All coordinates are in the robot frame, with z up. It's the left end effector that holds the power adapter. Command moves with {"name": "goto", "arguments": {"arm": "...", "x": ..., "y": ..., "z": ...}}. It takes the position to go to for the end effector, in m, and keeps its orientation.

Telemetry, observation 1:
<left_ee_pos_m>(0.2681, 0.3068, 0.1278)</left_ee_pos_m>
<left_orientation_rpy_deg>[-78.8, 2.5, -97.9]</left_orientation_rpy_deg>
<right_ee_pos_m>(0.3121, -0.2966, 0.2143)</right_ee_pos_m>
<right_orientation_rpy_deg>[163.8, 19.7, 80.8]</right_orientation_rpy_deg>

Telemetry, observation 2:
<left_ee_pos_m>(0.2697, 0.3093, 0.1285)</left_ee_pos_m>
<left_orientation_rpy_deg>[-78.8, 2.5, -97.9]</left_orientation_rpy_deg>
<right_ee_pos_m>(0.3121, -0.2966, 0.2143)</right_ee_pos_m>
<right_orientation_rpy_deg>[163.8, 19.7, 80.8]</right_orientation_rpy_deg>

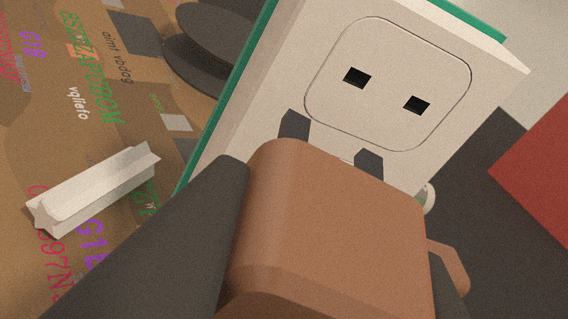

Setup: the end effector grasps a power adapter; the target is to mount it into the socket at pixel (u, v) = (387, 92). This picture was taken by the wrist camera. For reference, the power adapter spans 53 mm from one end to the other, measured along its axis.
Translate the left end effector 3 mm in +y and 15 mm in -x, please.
{"name": "goto", "arguments": {"arm": "left", "x": 0.2547, "y": 0.3123, "z": 0.1285}}
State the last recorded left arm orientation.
[-78.8, 2.5, -97.9]
